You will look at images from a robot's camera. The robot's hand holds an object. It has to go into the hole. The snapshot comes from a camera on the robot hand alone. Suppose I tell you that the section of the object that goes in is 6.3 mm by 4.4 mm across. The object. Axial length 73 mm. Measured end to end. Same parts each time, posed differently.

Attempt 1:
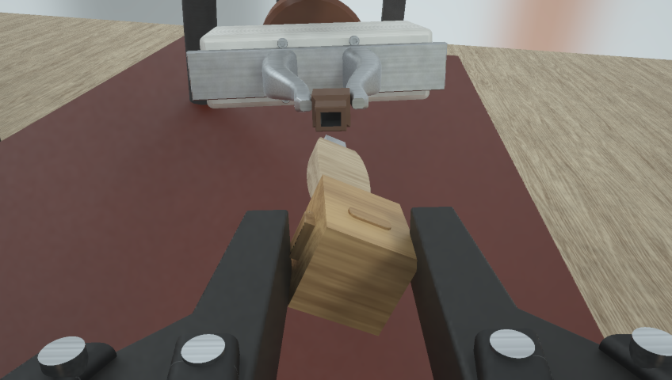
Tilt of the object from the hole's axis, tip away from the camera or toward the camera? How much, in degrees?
1° toward

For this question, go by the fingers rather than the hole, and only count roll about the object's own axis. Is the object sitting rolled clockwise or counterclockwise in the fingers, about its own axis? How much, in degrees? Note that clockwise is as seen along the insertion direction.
25° clockwise

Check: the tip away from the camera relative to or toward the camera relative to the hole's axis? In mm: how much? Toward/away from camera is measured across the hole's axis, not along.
3.3 mm away

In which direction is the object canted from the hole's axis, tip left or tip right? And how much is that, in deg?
3° left
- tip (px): (332, 144)
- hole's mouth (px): (330, 119)
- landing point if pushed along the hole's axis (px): (333, 128)

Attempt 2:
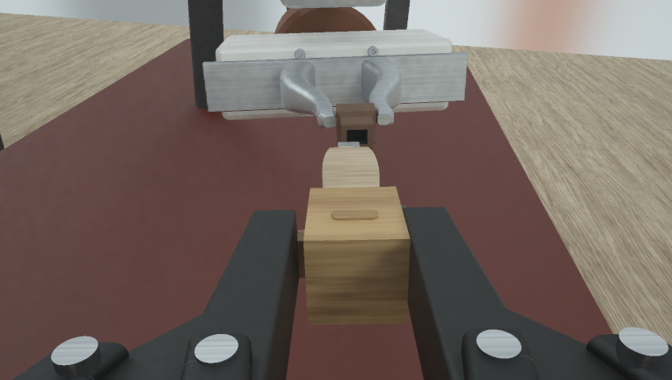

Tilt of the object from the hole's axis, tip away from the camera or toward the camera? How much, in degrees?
0°

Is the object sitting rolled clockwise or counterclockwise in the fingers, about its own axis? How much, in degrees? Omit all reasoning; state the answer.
0°

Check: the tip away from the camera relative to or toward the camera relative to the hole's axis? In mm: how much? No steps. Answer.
0.3 mm away

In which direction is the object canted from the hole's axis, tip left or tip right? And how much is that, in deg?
0°
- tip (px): (348, 148)
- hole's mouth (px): (357, 137)
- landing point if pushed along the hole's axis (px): (348, 138)

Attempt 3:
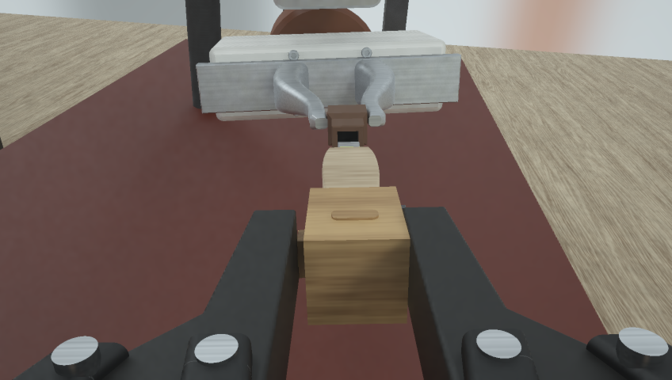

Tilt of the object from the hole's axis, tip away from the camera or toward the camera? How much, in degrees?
0°

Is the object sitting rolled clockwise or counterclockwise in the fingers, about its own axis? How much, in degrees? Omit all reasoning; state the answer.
0°

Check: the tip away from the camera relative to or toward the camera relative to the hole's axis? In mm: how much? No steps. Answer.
0.0 mm

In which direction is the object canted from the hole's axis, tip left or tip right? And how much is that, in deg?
0°
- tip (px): (348, 148)
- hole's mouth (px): (348, 138)
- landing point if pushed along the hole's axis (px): (348, 138)

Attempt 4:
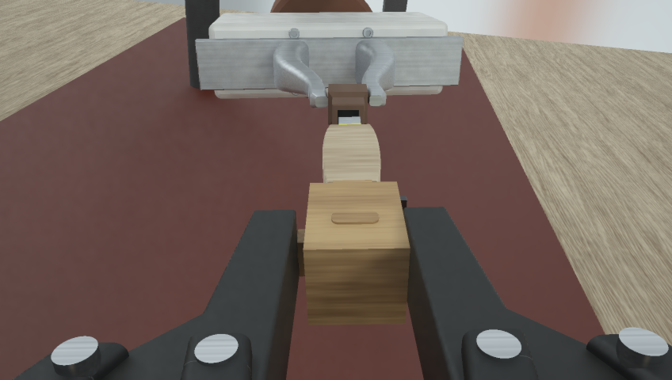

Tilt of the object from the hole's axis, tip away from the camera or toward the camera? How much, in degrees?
5° toward

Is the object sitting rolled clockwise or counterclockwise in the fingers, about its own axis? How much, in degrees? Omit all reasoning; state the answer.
0°

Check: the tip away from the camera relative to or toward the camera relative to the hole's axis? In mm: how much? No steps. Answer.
1.7 mm toward

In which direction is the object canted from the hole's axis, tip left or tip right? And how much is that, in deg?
1° right
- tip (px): (349, 123)
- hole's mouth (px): (348, 117)
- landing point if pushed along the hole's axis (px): (348, 112)

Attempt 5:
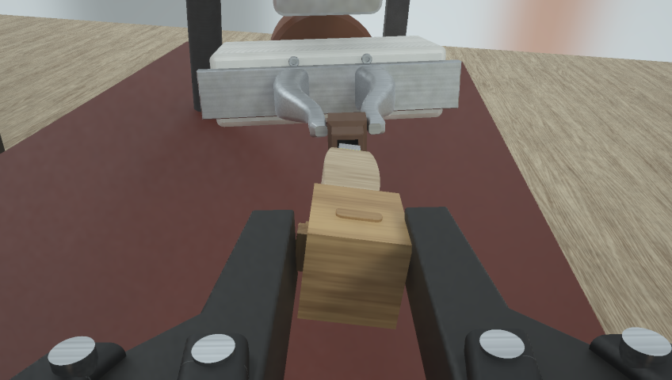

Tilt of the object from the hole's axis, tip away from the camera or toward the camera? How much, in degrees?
1° away

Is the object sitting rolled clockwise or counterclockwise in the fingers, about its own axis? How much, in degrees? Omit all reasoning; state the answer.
9° clockwise

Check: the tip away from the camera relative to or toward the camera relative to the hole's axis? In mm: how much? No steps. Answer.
1.7 mm toward

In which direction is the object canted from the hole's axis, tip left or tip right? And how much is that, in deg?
0°
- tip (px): (348, 151)
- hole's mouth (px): (347, 146)
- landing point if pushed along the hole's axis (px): (348, 141)

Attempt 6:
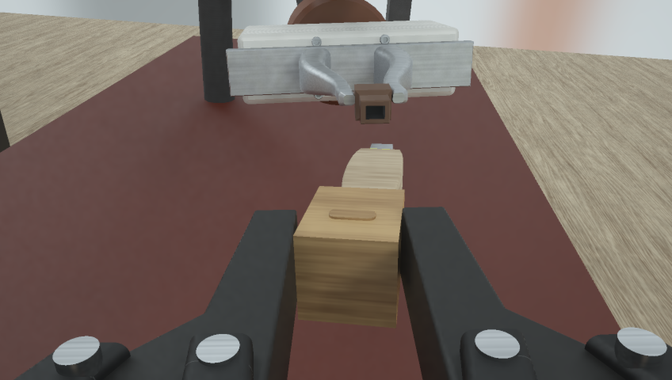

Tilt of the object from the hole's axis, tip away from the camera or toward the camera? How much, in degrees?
3° away

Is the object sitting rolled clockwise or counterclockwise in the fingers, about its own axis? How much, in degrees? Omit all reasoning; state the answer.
0°

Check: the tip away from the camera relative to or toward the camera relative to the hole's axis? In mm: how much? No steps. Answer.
4.1 mm away

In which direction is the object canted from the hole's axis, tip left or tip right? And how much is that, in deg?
9° right
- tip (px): (382, 150)
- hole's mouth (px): (375, 112)
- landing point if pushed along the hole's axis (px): (375, 124)
